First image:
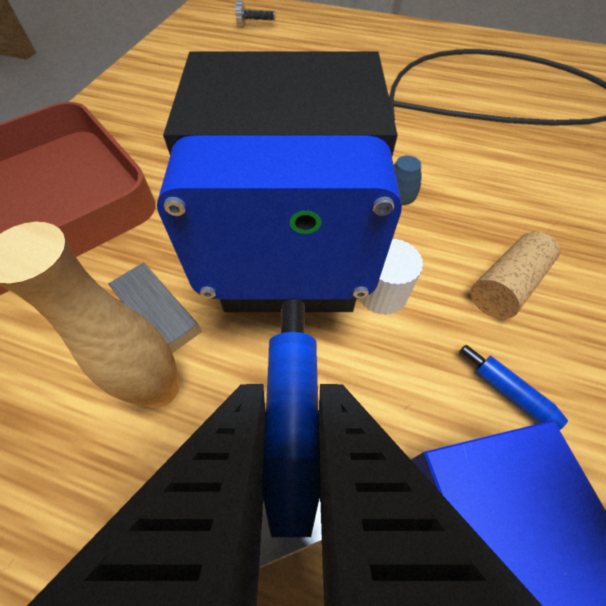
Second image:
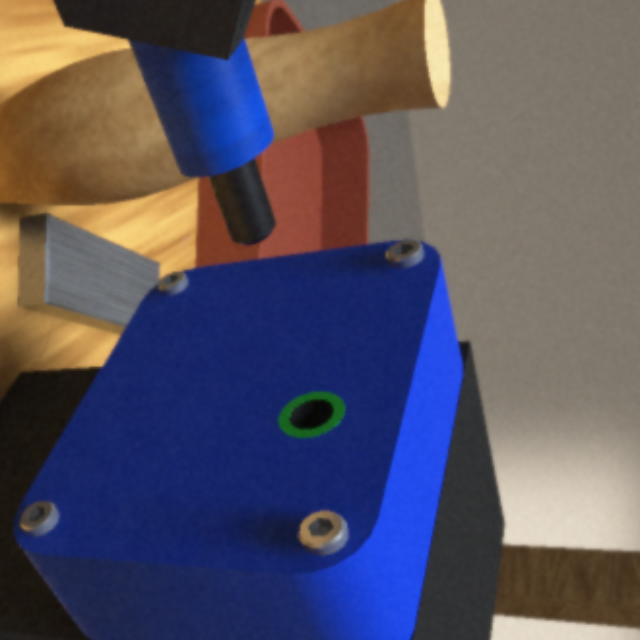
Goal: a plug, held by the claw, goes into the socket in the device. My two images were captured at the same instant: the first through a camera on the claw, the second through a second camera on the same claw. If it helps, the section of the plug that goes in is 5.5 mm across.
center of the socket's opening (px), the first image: (305, 222)
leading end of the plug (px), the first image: (293, 302)
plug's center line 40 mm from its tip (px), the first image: (291, 483)
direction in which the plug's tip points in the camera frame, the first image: [0.00, -0.86, 0.51]
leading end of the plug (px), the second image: (255, 235)
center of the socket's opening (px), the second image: (311, 414)
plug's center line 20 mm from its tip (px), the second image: (197, 71)
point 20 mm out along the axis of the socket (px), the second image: (267, 292)
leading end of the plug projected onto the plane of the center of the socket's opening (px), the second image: (312, 397)
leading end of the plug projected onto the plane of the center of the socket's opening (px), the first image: (293, 224)
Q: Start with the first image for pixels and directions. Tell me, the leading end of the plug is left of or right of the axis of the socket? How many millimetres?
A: left, 3 mm
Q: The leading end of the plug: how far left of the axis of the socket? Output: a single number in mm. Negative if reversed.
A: 3
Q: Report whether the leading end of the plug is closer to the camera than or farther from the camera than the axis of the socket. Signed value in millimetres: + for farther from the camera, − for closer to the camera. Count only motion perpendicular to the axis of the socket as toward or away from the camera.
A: 1
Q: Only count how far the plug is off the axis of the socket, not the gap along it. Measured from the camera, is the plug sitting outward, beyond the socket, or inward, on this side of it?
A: Outward
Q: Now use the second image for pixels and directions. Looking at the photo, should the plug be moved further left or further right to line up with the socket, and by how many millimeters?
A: Further left, 1 mm
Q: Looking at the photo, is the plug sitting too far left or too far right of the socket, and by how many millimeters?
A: Too far right, 1 mm
